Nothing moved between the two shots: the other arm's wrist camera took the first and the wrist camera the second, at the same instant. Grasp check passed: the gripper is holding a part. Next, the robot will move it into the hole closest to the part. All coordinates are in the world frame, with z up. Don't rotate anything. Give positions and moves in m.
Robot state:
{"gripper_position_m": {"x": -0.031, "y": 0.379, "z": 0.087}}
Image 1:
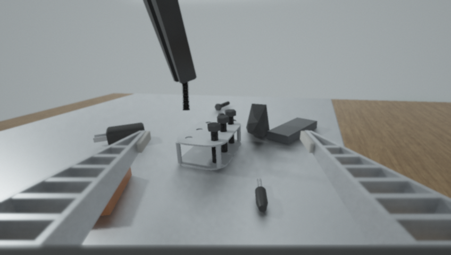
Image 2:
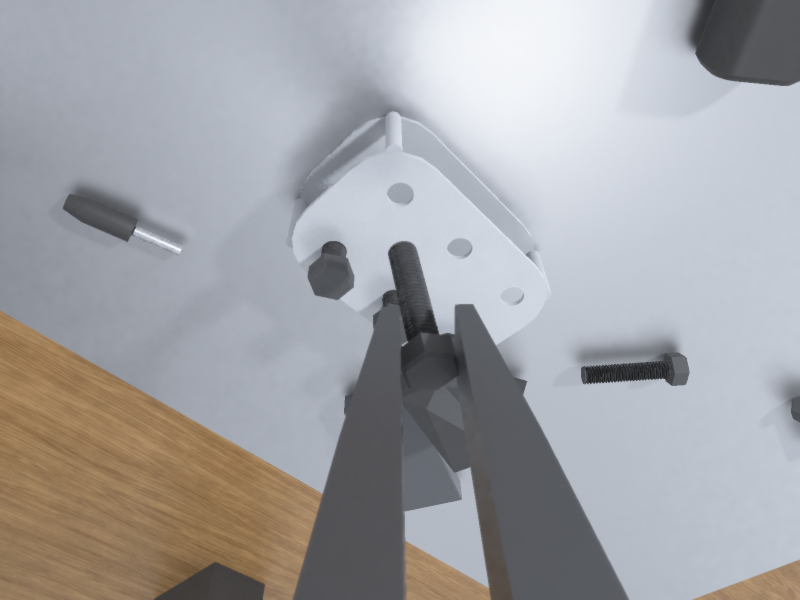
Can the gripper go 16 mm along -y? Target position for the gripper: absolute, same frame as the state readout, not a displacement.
{"x": -0.031, "y": 0.363, "z": 0.087}
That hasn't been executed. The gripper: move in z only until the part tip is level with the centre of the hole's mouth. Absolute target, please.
{"x": -0.031, "y": 0.379, "z": 0.057}
